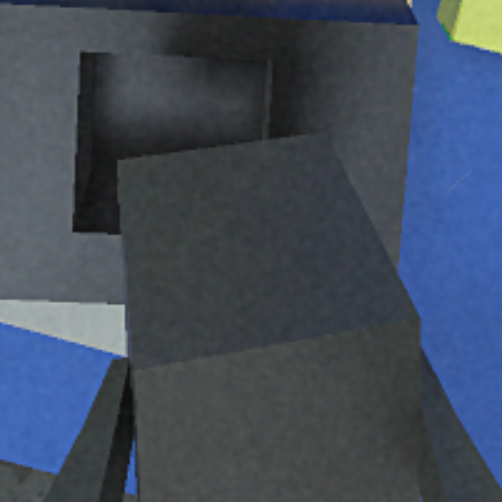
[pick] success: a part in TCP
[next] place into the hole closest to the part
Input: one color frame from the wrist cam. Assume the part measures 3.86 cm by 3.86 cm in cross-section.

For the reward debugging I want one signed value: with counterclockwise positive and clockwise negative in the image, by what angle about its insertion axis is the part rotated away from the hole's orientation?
5°
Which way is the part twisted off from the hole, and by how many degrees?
Counterclockwise, 5°
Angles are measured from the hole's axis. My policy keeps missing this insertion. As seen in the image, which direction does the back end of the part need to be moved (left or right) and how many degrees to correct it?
Left, 11 degrees
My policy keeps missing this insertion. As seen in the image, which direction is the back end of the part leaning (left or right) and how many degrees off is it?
Right, 11 degrees
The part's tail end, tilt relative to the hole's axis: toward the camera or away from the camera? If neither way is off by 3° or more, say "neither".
neither
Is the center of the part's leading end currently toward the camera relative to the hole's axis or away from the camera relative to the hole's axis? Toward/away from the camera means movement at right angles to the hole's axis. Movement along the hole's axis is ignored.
Away
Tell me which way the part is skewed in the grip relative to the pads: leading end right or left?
Left
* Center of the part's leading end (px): [226, 242]
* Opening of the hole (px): [171, 147]
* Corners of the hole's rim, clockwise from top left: [79, 51], [273, 61], [261, 240], [72, 232]
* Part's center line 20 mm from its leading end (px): [246, 320]
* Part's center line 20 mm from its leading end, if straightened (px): [224, 319]
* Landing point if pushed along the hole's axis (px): [228, 172]
